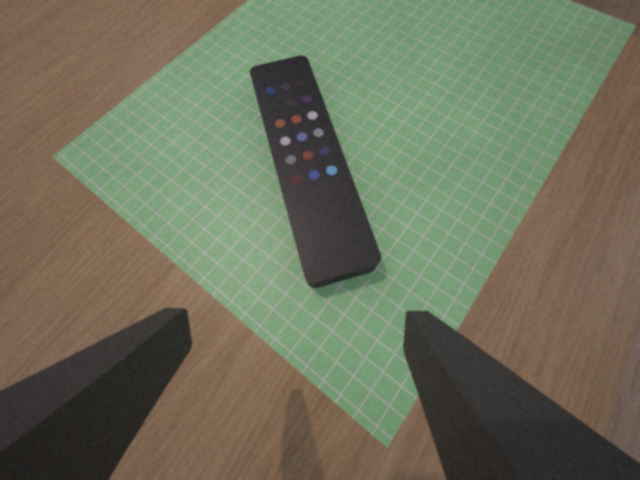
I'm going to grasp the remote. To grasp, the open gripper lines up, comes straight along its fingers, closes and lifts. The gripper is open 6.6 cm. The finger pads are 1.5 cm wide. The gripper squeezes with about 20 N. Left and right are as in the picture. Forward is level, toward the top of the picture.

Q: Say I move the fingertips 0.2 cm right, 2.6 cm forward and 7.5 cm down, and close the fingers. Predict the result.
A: It slips out as the fingers close.
